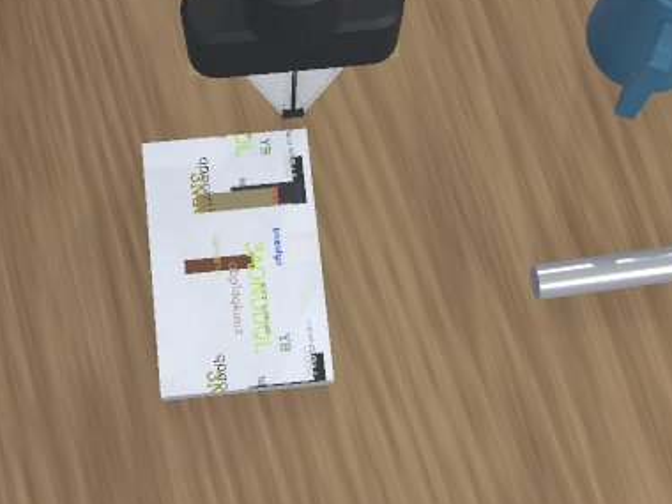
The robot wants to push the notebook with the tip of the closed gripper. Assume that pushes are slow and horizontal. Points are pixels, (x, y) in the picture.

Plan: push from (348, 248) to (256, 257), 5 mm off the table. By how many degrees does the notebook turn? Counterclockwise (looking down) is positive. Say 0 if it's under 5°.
0
